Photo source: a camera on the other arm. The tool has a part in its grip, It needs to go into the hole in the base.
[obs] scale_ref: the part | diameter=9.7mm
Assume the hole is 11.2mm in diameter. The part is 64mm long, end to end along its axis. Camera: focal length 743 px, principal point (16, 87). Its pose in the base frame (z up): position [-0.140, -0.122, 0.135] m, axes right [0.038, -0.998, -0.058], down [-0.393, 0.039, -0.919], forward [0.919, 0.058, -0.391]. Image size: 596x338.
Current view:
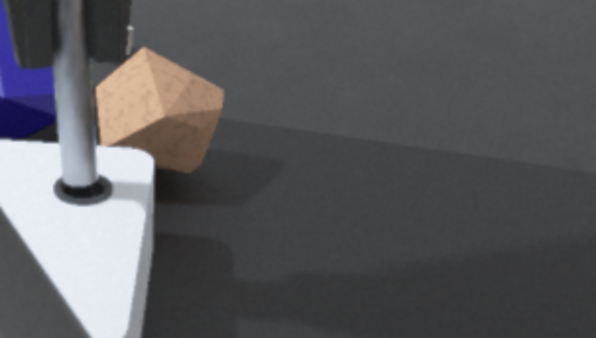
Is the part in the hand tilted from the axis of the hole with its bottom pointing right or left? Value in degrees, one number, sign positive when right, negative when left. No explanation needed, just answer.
2
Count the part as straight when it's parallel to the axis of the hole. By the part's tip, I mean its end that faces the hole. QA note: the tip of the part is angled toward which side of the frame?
Right
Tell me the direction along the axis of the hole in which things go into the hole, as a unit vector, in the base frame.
[0.00, 0.00, -1.00]
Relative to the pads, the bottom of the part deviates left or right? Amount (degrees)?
Right, 2°
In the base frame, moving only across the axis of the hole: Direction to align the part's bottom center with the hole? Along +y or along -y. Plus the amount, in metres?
-y, 0.0007 m
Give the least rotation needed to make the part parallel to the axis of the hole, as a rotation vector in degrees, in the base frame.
[2, -1, 0]
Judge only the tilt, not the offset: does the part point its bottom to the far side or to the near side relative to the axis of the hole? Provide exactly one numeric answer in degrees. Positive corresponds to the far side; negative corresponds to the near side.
-1
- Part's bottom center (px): (80, 177)
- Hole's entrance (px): (83, 186)
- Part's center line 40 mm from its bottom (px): (69, 37)
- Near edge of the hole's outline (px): (83, 197)
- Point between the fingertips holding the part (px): (69, 58)
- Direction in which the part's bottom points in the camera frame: [0.10, 0.92, 0.37]
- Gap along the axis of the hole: 0.0023 m
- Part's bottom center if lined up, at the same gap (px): (82, 179)
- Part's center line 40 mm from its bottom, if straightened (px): (76, 37)
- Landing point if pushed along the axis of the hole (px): (80, 184)
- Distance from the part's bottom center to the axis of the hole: 0.0012 m
